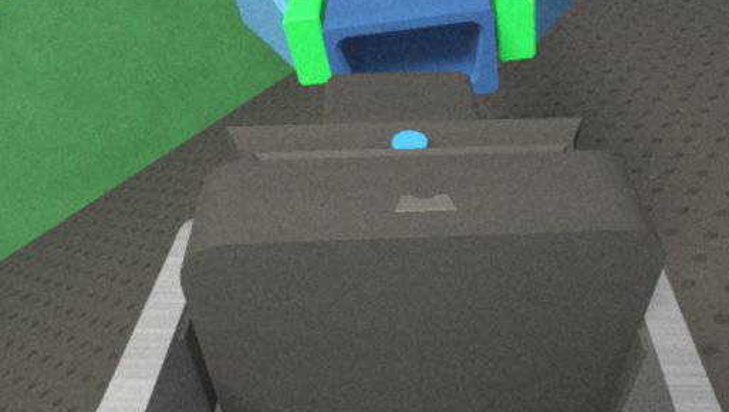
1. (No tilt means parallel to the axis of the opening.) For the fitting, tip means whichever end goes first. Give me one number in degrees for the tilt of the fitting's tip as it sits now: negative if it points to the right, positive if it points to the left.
+3°
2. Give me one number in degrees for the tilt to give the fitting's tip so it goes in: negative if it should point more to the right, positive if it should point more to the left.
-3°
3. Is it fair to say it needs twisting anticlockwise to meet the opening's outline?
Yes
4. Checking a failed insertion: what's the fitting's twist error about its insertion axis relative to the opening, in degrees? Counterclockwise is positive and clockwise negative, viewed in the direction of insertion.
-8°
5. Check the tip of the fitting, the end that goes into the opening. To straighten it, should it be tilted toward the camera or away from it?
Toward the camera
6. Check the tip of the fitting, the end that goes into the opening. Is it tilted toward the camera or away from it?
Away from it
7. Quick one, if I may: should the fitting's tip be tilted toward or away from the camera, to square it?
Toward
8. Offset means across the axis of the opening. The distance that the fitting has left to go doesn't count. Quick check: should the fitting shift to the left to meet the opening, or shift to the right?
It should shift to the right.
